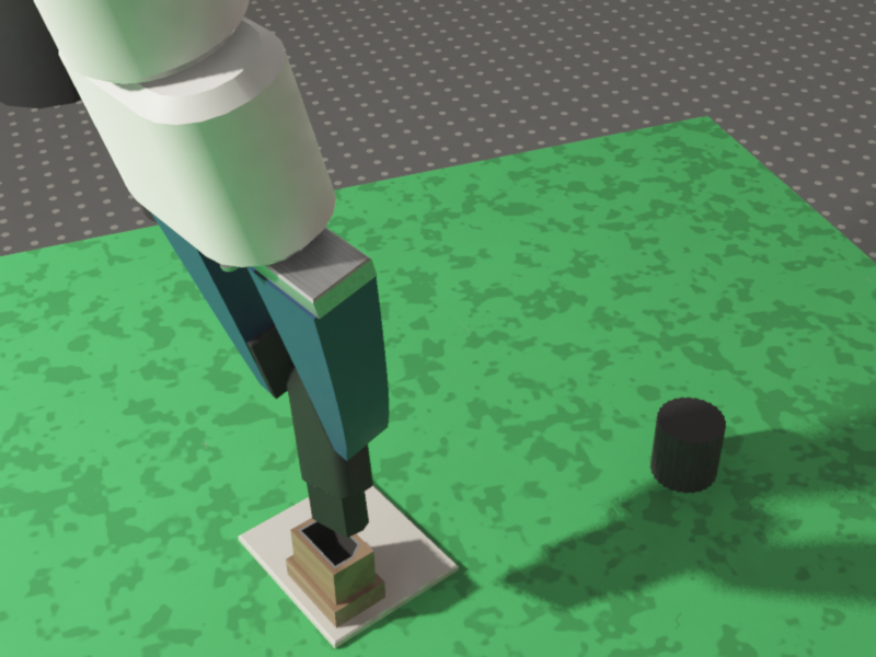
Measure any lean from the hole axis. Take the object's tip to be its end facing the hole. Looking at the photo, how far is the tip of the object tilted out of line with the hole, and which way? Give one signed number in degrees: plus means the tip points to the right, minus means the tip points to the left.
3°
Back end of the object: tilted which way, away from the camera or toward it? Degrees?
Away from the camera, 21°
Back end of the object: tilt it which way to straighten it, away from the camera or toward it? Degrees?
Toward the camera, 21°
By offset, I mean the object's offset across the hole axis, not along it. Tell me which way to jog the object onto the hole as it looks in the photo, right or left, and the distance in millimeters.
Left, 4 millimeters
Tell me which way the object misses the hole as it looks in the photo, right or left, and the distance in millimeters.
Right, 4 millimeters
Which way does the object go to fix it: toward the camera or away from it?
Away from the camera, 10 mm.
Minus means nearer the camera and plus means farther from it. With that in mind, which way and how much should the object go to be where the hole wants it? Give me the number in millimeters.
+10 mm
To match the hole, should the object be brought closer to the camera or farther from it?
Farther
